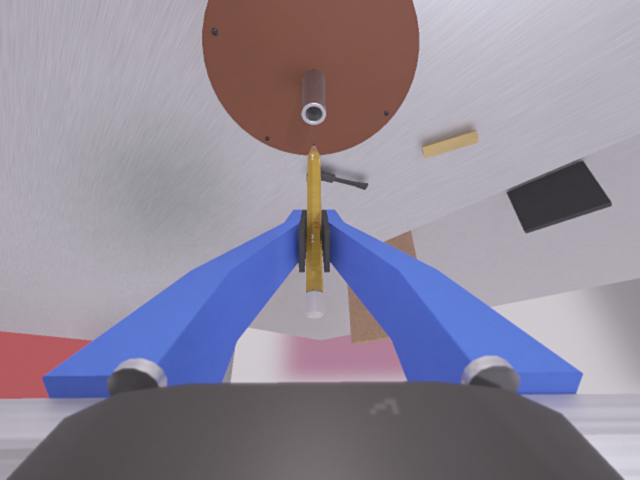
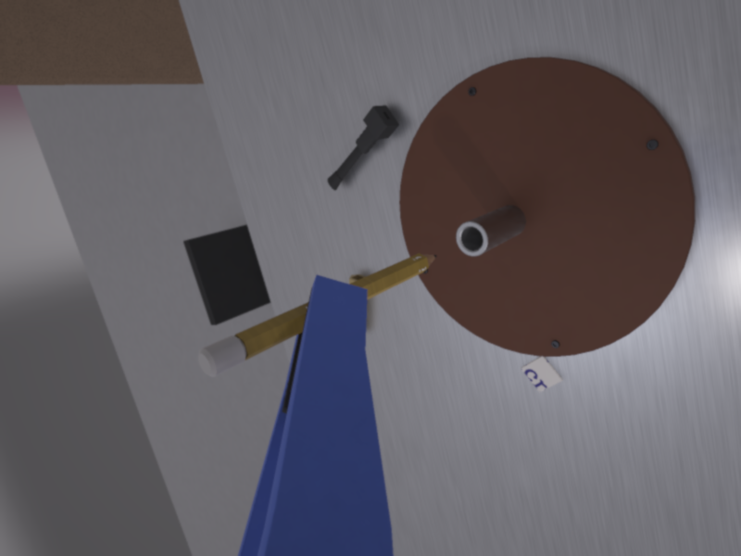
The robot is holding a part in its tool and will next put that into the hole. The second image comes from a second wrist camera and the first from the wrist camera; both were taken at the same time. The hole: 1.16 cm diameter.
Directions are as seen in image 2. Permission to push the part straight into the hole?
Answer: Yes. It's lined up and straight, so push it straight in.
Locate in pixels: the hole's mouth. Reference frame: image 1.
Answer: (313, 114)
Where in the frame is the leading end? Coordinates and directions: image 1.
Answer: (313, 144)
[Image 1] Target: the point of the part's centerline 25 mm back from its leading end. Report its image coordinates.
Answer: (314, 173)
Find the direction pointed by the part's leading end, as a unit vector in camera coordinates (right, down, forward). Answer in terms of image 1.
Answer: [-0.01, -0.86, 0.50]
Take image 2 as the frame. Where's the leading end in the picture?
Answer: (436, 255)
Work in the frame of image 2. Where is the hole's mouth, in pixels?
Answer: (471, 239)
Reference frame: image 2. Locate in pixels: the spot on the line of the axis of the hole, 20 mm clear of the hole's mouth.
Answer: (447, 250)
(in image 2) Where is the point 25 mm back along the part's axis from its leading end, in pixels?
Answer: (399, 272)
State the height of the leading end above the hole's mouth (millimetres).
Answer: 29.3
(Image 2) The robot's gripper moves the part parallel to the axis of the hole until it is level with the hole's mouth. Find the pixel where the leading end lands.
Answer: (471, 239)
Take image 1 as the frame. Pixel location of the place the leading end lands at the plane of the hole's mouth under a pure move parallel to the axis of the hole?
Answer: (313, 114)
